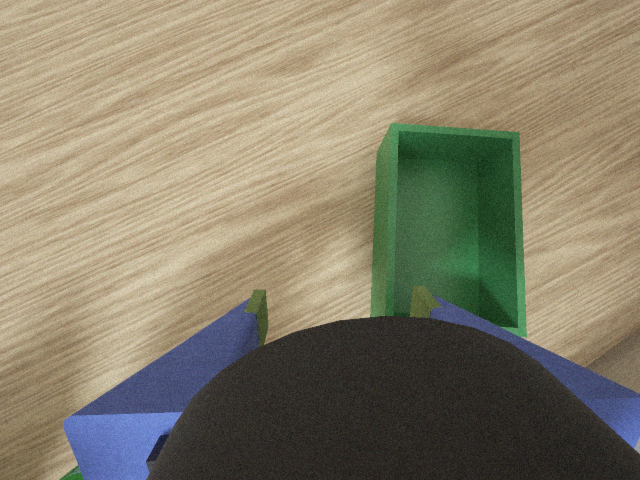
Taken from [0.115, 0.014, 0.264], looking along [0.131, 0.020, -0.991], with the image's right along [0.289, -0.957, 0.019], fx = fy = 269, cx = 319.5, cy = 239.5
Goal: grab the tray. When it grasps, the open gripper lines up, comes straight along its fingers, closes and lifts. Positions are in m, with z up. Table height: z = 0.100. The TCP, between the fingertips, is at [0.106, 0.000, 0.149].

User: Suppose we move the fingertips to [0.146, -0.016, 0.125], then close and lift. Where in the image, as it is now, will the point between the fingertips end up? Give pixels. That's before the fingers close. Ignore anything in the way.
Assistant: [386, 235]

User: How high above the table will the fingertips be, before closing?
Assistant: 0.025 m

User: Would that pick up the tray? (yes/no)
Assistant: yes
